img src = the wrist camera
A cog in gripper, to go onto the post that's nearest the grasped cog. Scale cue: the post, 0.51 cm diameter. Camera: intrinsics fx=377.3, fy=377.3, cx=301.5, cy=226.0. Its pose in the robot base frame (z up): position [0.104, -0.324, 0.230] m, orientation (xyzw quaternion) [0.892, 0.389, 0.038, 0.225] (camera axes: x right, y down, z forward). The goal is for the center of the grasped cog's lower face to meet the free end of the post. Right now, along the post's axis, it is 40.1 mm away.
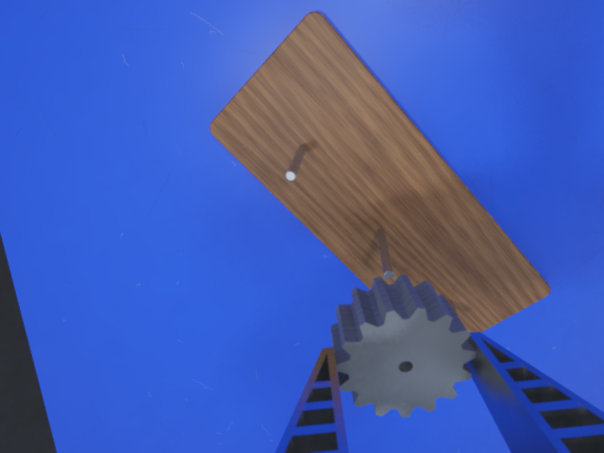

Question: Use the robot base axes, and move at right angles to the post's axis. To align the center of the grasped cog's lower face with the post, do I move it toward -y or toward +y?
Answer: +y

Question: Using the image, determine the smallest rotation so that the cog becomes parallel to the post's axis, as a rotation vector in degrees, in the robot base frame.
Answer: [7, -3, 0]
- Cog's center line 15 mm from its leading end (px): x=400, y=351

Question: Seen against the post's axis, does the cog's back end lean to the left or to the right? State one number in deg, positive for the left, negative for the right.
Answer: -8

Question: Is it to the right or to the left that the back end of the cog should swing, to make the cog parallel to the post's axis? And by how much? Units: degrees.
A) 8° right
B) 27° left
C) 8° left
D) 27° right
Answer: C

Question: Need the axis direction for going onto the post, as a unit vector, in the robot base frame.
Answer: [0.00, 0.00, -1.00]
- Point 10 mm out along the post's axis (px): x=390, y=286
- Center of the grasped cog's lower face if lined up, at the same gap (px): x=398, y=327
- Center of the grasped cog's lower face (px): x=390, y=327
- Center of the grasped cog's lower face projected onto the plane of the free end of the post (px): x=382, y=275
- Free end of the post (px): x=388, y=275
